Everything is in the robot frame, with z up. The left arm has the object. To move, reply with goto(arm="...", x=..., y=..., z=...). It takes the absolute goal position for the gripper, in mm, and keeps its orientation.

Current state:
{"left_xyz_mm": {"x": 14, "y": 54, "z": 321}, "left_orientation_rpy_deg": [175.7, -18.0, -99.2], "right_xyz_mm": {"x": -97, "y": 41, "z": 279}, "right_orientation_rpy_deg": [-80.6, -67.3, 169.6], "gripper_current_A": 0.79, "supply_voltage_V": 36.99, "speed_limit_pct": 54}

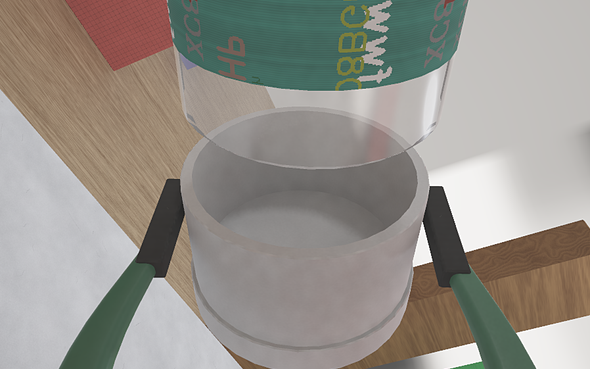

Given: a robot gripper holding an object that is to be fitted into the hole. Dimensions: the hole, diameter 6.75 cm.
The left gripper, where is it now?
{"x": 14, "y": 54, "z": 321}
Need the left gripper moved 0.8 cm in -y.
goto(arm="left", x=14, y=46, z=321)
